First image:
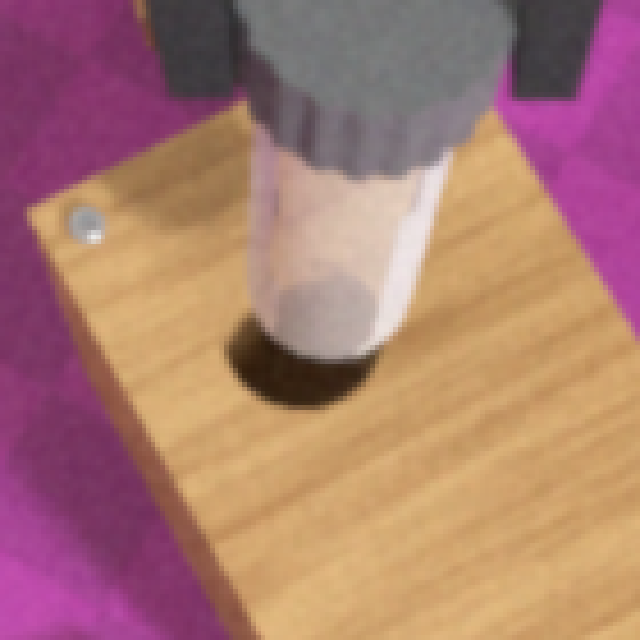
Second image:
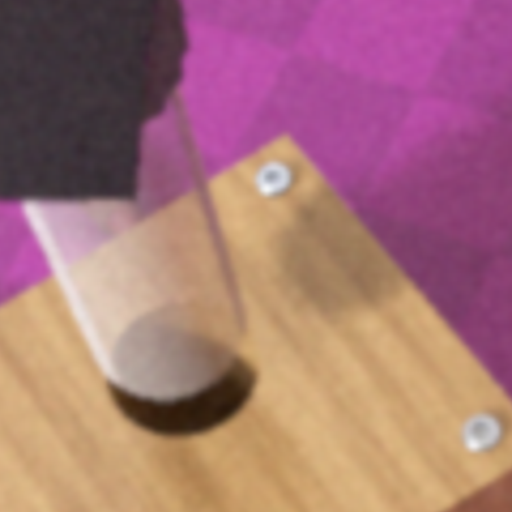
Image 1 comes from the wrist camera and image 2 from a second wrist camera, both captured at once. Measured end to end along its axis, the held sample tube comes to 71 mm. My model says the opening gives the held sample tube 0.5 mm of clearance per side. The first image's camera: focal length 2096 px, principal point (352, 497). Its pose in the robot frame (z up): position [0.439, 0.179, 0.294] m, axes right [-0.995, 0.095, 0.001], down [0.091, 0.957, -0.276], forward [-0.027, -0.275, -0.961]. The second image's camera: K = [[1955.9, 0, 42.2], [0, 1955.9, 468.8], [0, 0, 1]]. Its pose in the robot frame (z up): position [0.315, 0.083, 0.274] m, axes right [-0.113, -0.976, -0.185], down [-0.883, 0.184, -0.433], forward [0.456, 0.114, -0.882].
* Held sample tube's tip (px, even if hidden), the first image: (328, 281)
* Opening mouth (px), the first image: (302, 332)
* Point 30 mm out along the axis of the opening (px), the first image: (296, 232)
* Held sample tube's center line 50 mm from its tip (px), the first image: (360, 94)
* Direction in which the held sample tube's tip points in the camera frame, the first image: [-0.07, 0.23, 0.97]
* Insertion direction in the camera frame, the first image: [0.00, 0.28, 0.96]
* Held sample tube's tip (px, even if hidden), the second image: (169, 329)
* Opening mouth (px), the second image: (182, 368)
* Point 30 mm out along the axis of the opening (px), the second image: (150, 241)
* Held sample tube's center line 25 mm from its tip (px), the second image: (131, 228)
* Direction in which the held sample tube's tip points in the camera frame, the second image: [0.22, 0.37, 0.90]
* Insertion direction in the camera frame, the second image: [0.18, 0.43, 0.88]
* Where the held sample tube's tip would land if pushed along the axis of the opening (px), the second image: (185, 391)
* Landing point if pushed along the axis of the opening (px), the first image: (330, 330)
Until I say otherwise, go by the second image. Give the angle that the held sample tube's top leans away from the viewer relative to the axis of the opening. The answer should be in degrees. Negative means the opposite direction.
-3
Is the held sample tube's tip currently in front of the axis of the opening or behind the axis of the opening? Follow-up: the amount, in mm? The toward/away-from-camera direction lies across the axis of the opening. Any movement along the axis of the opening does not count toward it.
In front, 3.2 mm
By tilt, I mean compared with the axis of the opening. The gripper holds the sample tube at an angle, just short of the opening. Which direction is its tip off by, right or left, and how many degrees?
Right, 3 degrees
